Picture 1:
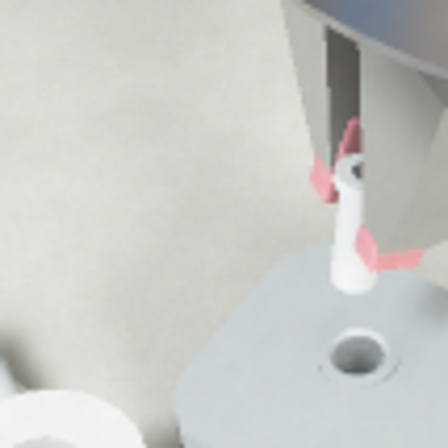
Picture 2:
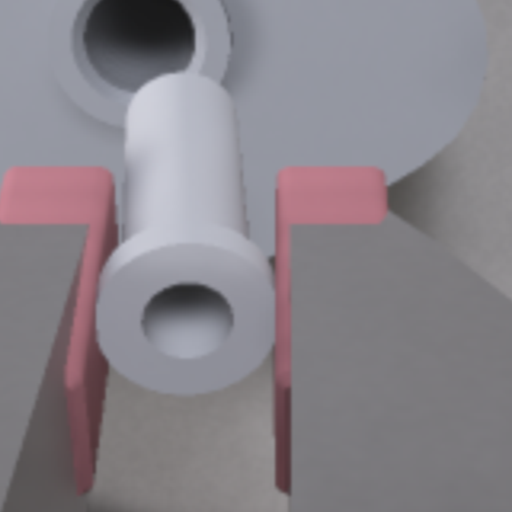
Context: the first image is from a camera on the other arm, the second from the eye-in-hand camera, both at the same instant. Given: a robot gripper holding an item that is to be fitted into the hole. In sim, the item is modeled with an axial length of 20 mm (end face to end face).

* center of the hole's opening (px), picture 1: [358, 352]
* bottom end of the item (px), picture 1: [352, 277]
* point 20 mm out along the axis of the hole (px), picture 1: [352, 270]
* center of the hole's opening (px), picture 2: [138, 42]
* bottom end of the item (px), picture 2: [182, 121]
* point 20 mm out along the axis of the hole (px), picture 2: [106, 129]
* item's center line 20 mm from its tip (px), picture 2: [187, 316]
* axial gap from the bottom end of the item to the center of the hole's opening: 13.3 mm
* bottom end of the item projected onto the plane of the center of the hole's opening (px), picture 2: [194, 64]
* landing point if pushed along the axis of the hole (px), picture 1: [357, 330]
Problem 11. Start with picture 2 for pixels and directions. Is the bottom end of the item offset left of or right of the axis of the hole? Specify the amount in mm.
right, 4.2 mm
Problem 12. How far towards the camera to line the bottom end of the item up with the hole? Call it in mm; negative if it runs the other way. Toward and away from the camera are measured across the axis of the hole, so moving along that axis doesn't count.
0.4
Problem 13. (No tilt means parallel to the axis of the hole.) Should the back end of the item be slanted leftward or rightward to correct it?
It should be slanted leftward.
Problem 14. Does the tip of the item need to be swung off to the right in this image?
Yes.
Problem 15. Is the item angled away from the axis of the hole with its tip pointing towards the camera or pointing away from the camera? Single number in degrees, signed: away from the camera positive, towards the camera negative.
-10.1
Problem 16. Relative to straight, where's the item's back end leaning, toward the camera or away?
It's leaning away from the camera.
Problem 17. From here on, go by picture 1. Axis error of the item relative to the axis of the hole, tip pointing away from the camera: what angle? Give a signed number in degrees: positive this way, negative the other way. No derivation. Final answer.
-8.6
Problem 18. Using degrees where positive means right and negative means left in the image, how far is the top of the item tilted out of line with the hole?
9.3°
